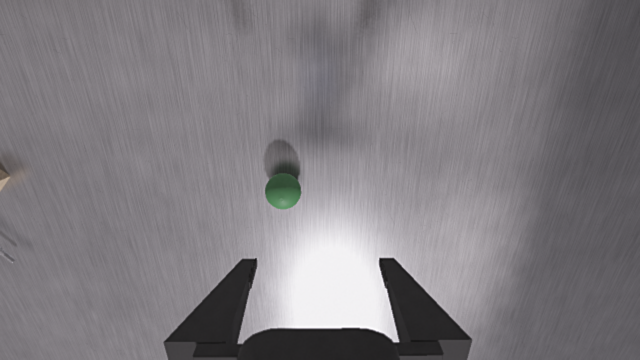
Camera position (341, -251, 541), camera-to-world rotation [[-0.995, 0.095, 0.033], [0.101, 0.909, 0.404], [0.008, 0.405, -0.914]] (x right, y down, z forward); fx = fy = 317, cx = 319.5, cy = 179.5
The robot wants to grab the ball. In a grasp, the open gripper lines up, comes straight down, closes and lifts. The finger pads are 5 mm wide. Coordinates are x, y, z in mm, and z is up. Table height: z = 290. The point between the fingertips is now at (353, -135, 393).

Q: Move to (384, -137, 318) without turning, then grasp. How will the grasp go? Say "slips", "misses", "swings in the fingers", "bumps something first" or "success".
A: slips
